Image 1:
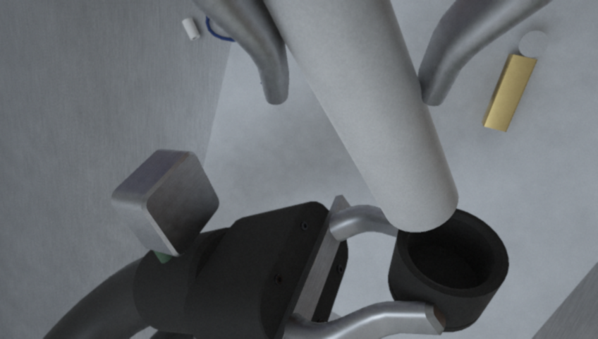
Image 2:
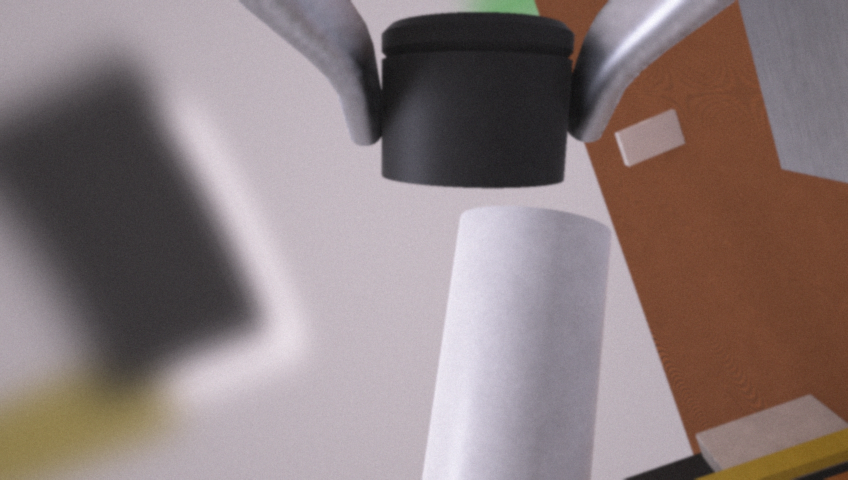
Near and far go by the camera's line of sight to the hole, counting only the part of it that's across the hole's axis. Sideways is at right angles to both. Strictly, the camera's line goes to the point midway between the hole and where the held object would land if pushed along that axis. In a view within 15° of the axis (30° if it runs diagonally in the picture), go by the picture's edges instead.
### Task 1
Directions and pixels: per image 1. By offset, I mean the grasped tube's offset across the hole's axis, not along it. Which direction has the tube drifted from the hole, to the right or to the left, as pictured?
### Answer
It has drifted to the left.

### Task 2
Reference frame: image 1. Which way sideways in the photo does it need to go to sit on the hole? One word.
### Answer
right

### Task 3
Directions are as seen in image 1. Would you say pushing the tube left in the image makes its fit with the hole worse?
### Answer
Yes

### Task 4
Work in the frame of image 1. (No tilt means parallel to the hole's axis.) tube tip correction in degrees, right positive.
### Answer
-23.0

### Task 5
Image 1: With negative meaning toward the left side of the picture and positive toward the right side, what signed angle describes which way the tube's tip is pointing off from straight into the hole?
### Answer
+23.0°

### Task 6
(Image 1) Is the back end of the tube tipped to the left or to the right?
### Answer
left

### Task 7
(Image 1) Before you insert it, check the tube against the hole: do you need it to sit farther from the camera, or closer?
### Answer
Closer

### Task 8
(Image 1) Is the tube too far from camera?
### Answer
Yes
